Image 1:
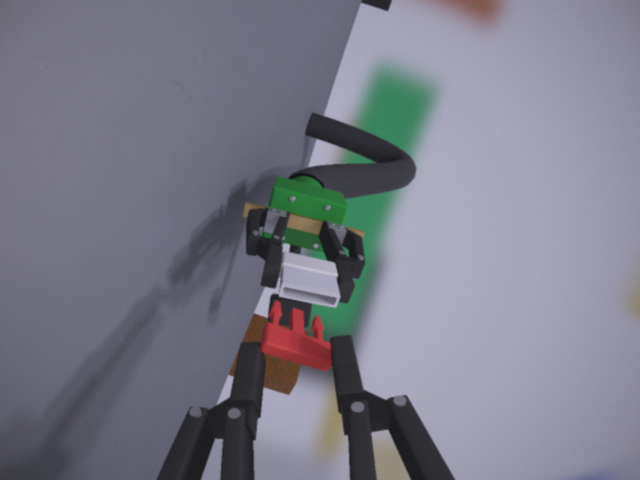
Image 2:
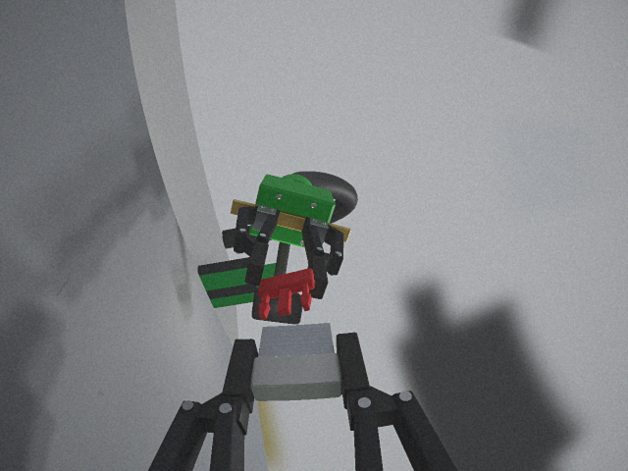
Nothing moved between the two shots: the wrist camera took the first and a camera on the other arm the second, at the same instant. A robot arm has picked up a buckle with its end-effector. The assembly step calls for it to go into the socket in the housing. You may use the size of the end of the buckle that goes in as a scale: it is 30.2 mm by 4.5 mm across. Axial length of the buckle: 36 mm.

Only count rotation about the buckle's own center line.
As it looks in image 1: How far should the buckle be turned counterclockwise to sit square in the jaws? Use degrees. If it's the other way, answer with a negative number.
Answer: 30.4

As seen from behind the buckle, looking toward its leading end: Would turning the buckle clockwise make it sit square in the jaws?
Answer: No

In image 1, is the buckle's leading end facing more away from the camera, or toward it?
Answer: Away
